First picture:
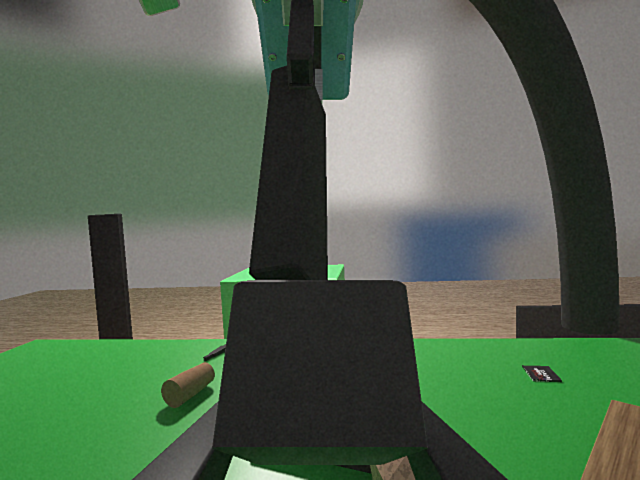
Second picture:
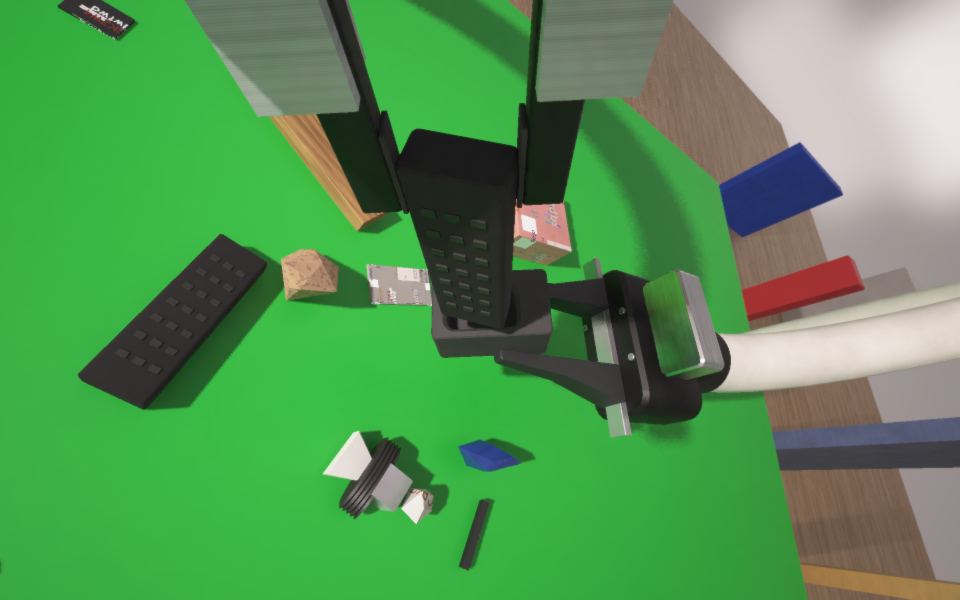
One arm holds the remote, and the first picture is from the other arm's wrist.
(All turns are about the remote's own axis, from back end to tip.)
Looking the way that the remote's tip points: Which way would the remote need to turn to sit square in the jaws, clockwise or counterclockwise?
counterclockwise
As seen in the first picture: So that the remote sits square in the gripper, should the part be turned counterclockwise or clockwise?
clockwise
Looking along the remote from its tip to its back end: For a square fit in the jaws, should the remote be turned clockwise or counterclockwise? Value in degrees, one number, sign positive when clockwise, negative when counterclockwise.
18
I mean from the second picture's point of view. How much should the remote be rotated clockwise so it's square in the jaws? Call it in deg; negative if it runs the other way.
-18
